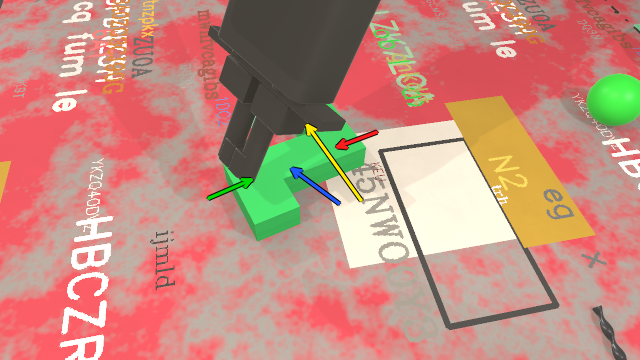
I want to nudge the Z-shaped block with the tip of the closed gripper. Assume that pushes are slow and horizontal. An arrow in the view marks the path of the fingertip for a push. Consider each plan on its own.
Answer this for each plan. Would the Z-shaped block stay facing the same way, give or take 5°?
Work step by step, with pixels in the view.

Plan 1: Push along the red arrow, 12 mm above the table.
Center of mass: (296, 164)
Path: (376, 132) to (337, 146)
The line of the push goes through the center of mass.
That leaves almost no lever to turn it.
Answer: Yes.

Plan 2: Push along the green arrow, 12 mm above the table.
Center of mass: (296, 164)
Path: (208, 198) to (250, 179)
Looking along the push, its line passes 1 mm left of the center of mass.
That leaves almost no lever to turn it.
Answer: Yes.
